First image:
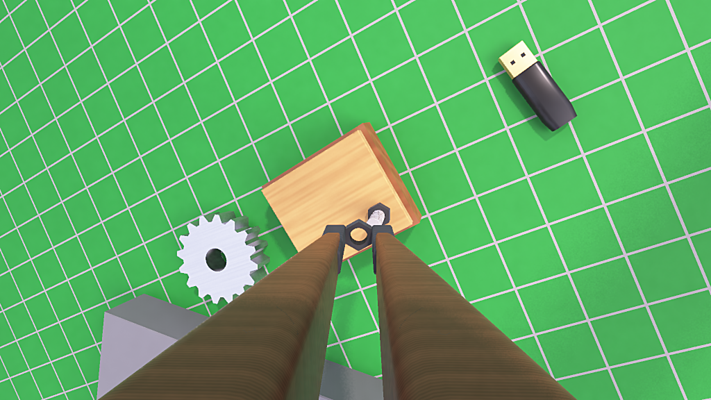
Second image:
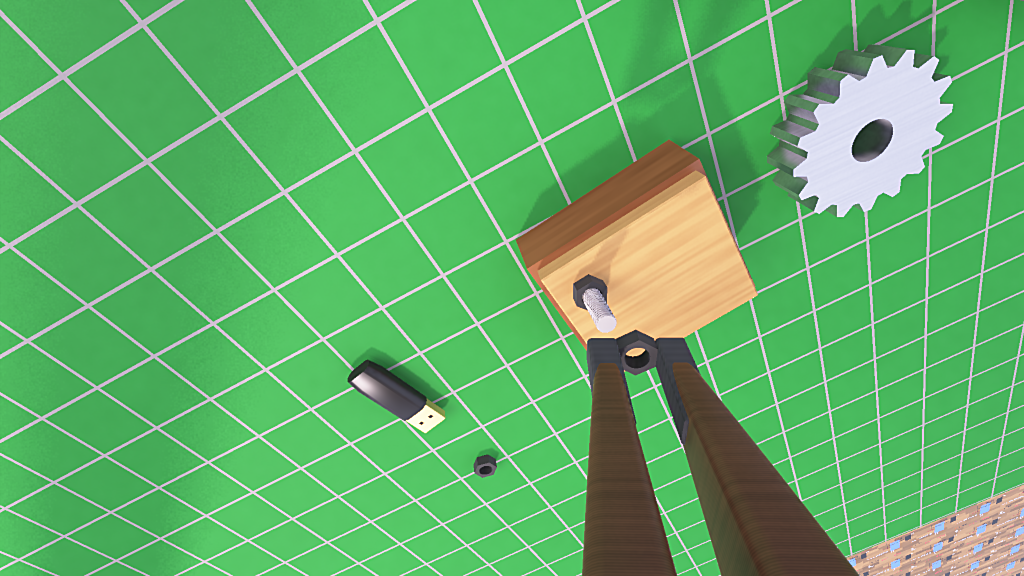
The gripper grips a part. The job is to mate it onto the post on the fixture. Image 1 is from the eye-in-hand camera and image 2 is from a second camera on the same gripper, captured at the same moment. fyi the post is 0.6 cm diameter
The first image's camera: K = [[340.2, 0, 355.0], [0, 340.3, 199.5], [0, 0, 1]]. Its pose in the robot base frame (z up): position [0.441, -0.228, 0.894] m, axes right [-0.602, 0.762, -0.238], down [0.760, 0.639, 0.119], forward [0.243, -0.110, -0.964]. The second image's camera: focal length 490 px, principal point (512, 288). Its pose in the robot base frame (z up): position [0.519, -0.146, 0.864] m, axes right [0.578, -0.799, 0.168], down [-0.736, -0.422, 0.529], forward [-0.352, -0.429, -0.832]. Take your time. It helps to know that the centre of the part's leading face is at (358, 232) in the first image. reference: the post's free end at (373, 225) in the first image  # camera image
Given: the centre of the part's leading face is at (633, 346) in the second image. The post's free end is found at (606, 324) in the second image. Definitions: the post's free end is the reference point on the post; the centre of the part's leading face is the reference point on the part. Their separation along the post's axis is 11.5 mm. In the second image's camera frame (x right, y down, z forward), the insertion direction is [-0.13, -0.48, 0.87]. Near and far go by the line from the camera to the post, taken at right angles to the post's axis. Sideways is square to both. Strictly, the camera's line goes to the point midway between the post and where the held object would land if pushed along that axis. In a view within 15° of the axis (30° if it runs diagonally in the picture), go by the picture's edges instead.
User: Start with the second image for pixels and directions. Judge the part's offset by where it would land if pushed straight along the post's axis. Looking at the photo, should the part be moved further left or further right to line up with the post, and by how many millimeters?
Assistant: Further left, 3.4 mm
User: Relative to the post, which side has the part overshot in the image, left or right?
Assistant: Right
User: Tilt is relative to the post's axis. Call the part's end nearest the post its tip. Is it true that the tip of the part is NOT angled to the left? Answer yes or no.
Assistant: yes
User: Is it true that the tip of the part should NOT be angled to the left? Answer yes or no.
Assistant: no
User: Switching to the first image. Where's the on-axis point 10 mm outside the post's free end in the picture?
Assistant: (369, 231)
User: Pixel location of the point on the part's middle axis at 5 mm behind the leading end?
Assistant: (358, 236)
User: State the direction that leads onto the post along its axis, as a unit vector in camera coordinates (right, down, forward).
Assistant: [0.20, -0.19, 0.96]
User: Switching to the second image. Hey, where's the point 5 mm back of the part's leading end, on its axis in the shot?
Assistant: (637, 358)
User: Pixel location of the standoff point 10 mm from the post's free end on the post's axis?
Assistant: (618, 344)
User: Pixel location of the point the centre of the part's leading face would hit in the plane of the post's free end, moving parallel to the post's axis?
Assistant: (619, 322)
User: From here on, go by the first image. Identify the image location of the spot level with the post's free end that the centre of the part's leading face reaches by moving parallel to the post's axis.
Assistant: (364, 224)
